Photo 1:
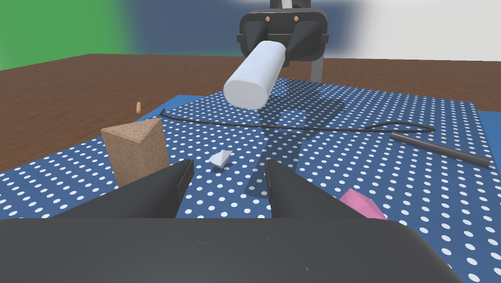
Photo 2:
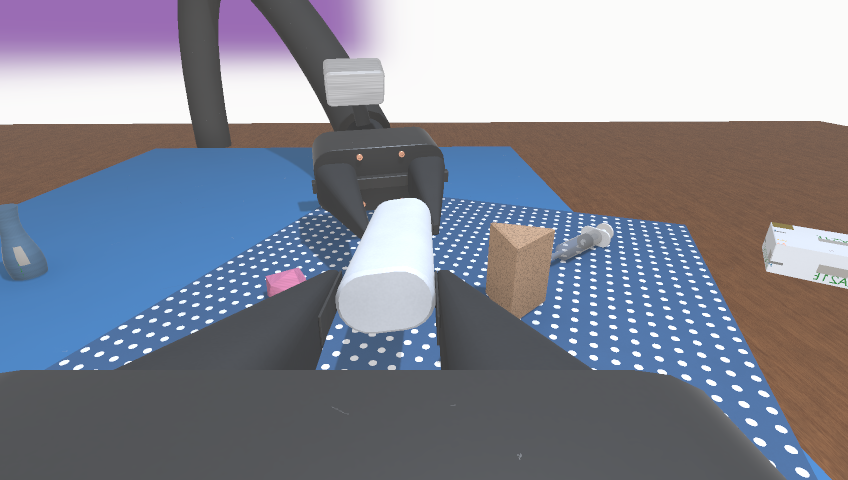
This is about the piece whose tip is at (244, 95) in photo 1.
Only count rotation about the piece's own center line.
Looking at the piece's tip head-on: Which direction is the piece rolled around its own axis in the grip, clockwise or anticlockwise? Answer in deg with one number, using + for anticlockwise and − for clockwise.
-8
